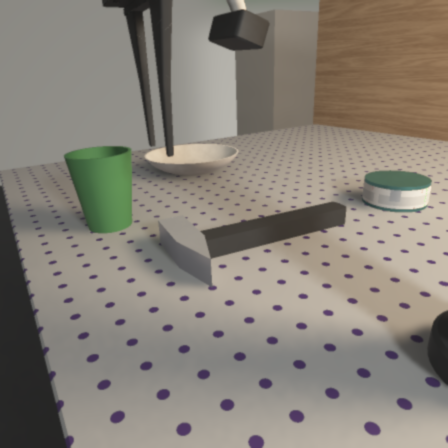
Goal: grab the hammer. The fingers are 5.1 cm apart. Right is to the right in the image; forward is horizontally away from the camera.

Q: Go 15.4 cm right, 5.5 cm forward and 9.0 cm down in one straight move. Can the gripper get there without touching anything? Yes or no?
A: Yes
